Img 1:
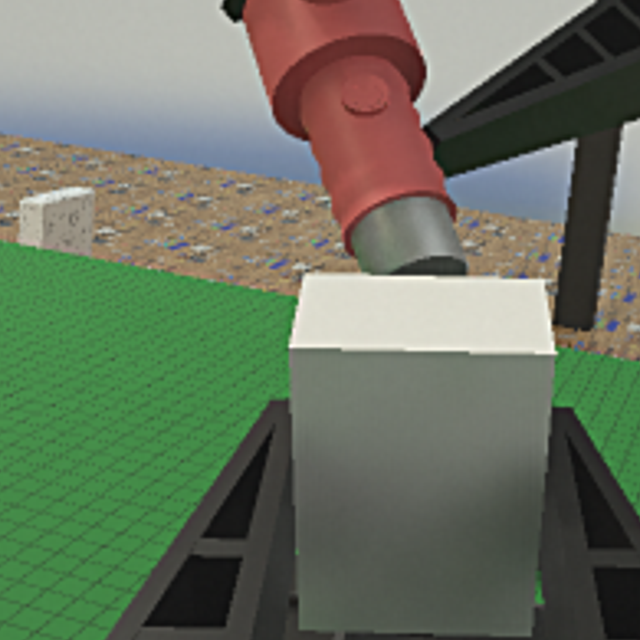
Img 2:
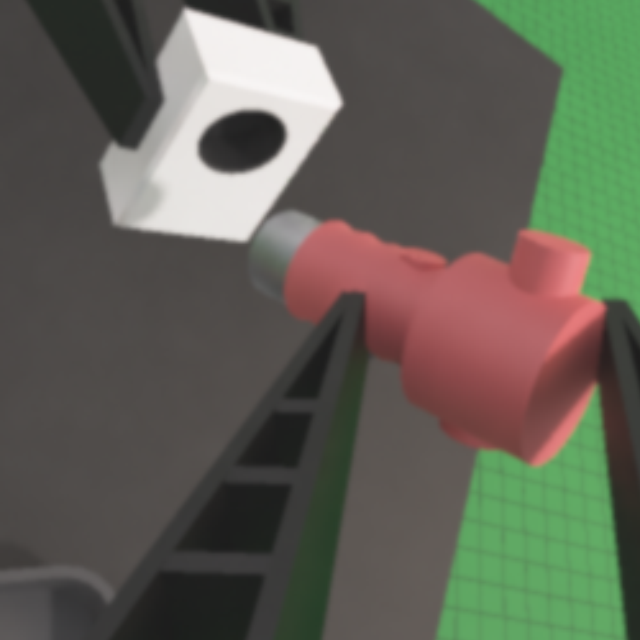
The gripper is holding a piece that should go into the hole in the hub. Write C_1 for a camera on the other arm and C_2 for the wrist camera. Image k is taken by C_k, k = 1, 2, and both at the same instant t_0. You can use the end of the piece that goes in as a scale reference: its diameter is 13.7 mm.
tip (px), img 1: (420, 284)
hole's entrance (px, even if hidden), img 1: (425, 367)
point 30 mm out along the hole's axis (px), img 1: (427, 246)
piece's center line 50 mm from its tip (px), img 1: (320, 10)
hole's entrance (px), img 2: (243, 142)
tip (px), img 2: (278, 250)
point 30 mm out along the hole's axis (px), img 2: (292, 279)
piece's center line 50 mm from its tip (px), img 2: (551, 376)
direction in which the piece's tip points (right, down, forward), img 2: [-0.82, -0.31, 0.47]
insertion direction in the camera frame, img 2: [-0.39, -0.73, 0.56]
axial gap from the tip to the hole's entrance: 22.6 mm
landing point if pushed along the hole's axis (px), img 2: (242, 151)
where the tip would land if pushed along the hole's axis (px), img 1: (418, 381)
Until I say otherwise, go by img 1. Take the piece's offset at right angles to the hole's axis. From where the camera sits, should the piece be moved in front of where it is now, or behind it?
in front
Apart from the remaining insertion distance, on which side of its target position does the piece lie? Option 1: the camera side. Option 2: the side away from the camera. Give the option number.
2
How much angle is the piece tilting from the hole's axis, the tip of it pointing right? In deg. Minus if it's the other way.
19
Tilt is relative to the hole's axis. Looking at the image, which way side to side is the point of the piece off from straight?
Right
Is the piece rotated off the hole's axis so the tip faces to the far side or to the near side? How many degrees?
far side, 31 degrees
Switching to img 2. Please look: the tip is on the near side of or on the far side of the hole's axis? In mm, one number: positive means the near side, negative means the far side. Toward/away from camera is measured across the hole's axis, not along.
-1.9
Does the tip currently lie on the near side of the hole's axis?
no
